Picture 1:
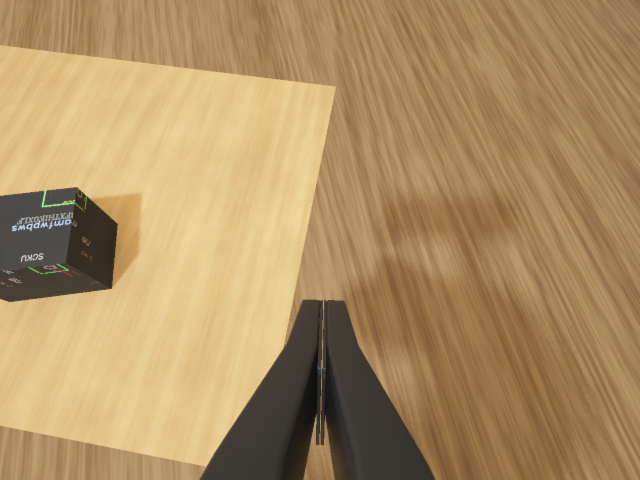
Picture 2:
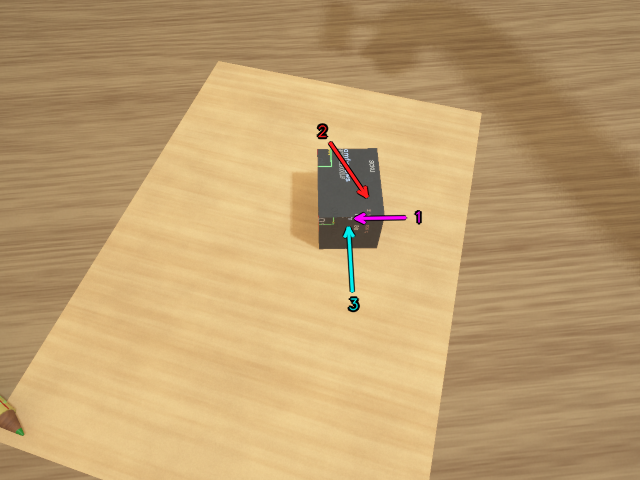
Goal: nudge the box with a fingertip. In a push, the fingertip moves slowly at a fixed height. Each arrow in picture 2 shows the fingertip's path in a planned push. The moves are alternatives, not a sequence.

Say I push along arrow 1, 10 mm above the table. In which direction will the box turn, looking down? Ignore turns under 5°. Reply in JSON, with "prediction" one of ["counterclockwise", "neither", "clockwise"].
{"prediction": "clockwise"}

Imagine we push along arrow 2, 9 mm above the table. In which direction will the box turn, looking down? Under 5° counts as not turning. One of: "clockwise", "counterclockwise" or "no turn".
clockwise
